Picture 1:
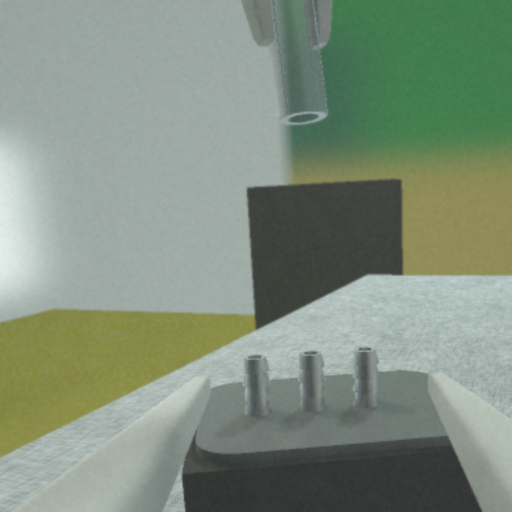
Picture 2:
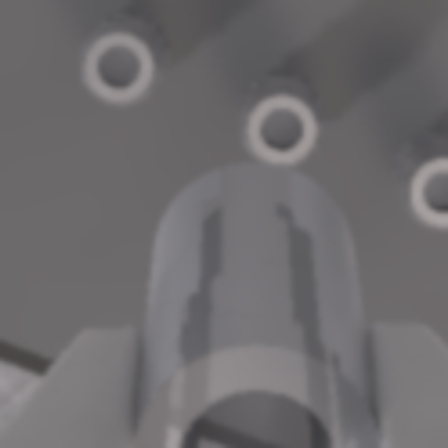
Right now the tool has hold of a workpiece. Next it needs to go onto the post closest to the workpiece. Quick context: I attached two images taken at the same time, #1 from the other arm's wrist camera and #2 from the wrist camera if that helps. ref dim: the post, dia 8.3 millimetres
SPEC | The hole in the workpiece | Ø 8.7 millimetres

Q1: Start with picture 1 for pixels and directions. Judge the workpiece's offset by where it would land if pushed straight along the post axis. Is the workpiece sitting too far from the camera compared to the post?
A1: Yes

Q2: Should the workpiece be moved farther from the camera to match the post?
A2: No

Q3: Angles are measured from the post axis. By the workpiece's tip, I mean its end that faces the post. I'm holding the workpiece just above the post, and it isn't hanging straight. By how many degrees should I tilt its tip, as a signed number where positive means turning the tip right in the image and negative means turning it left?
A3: -5°

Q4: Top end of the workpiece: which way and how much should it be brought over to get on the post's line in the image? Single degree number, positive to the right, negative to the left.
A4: 5°

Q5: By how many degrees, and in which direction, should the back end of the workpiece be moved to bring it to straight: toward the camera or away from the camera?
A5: 7°, toward the camera

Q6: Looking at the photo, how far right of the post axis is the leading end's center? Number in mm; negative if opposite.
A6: +1
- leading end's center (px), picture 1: (303, 118)
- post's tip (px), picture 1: (310, 353)
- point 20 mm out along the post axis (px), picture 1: (307, 287)
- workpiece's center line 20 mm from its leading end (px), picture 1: (294, 44)
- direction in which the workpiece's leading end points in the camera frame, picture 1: [0.13, 0.99, 0.09]
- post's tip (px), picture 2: (282, 129)
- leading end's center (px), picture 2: (253, 257)
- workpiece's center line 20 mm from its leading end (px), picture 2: (255, 354)
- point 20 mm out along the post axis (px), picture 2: (281, 154)
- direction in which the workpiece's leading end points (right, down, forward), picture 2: [0.03, -0.26, 0.97]
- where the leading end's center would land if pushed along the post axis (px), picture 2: (262, 146)
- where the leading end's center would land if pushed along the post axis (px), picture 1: (313, 351)
